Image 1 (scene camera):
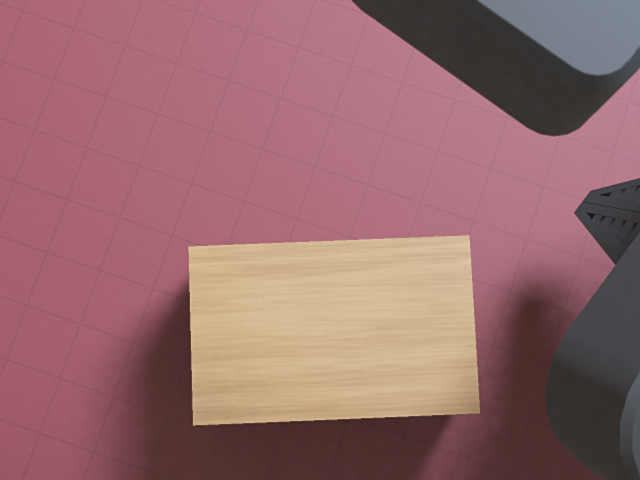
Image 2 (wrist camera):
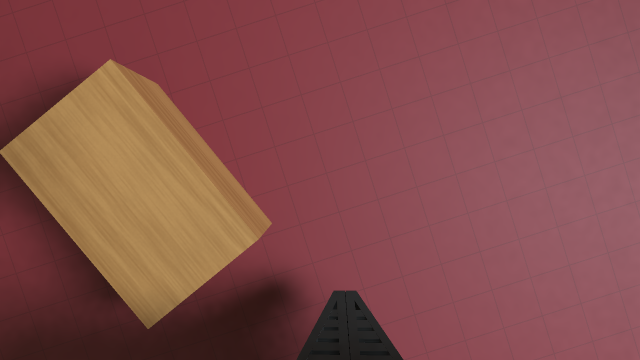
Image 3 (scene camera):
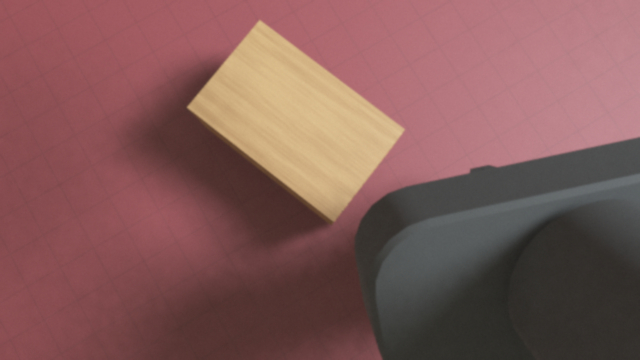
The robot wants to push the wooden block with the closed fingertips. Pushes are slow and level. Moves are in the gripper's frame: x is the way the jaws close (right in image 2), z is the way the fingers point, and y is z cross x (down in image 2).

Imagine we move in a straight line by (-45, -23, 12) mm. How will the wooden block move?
It slides along with almost no turn.
